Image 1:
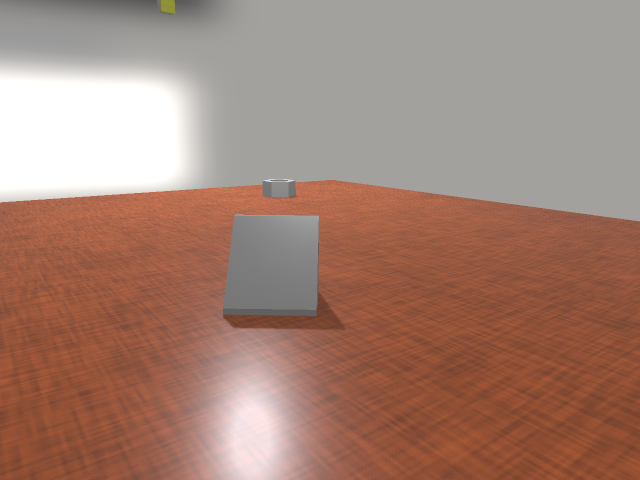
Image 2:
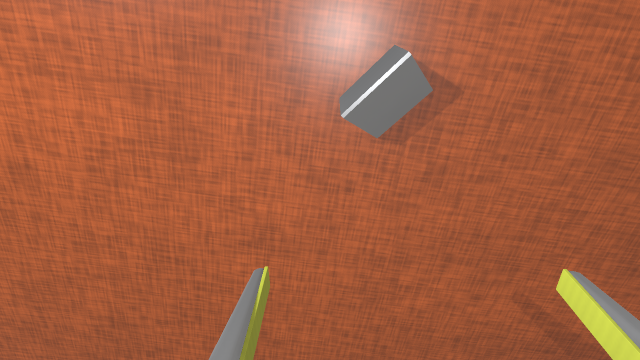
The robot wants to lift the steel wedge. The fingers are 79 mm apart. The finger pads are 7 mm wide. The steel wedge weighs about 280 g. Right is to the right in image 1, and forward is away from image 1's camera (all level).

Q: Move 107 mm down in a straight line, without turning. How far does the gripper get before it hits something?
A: All the way
